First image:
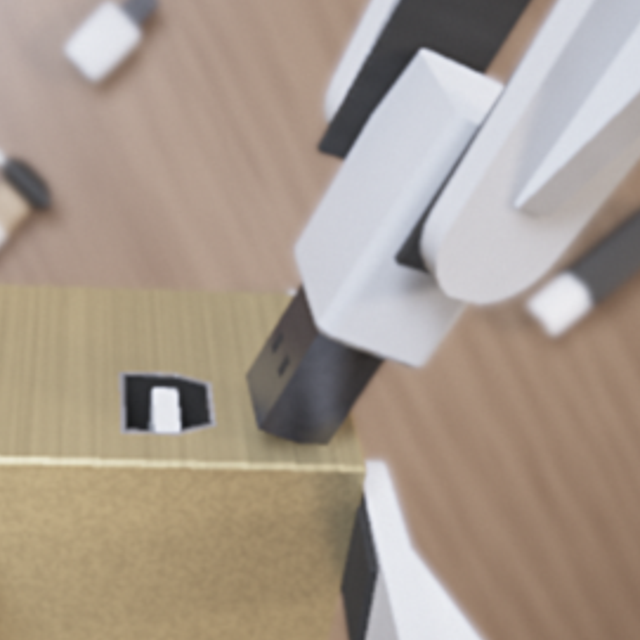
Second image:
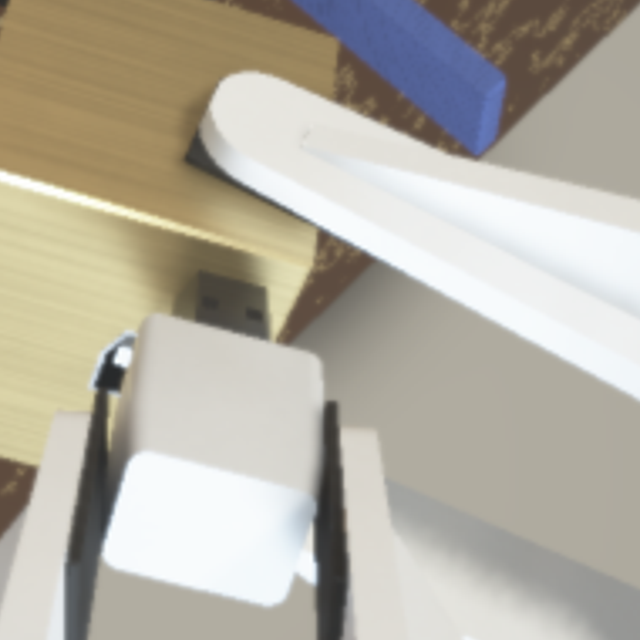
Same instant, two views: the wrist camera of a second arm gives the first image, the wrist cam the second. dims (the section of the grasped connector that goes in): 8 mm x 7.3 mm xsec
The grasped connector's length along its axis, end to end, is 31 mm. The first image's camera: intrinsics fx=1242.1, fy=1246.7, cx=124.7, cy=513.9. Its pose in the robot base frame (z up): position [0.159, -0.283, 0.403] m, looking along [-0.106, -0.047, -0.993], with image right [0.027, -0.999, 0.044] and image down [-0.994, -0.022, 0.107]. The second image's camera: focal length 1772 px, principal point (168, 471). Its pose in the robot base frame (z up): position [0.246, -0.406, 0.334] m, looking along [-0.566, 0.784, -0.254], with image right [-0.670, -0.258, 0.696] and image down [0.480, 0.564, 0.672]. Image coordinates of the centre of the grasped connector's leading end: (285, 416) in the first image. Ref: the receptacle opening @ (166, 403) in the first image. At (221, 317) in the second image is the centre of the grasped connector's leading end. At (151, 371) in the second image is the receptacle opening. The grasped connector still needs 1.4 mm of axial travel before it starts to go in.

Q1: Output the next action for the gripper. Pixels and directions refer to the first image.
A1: Tilt the grasped connector's back end 21° to the left and 5° toward the viewer, pivoting on its tip. Turn it 2° clockwise, as seen from its back end. Shift the grasped connector 10.8 mm to the left and 1.6 mm away from the viewer. Then push it straight in.
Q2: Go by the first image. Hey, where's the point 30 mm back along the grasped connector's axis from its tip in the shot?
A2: (477, 119)
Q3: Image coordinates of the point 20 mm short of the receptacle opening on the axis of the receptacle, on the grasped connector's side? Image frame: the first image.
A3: (184, 205)
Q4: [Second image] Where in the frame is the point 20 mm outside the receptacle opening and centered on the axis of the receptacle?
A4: (116, 562)
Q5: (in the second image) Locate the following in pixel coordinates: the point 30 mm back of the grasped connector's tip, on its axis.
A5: (209, 518)
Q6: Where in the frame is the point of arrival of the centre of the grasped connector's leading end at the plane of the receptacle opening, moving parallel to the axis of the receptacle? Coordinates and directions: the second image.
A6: (223, 304)
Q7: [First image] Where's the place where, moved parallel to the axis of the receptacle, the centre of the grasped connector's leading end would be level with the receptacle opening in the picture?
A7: (283, 428)
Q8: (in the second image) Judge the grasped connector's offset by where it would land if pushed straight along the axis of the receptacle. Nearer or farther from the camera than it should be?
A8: nearer
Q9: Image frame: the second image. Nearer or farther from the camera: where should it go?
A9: farther
